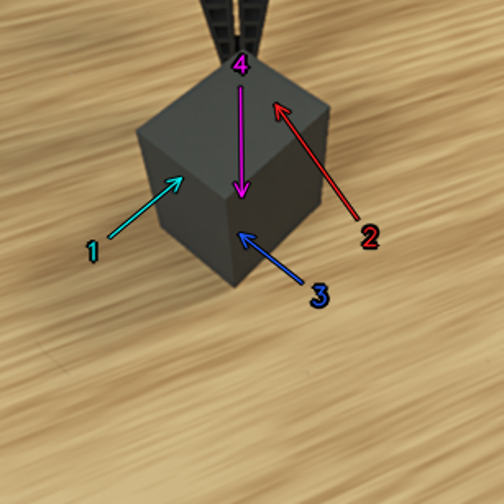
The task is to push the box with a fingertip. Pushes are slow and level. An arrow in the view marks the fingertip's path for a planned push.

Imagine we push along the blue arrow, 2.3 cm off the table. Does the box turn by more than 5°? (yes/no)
yes

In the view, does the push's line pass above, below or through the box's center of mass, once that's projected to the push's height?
Below it

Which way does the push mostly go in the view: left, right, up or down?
left
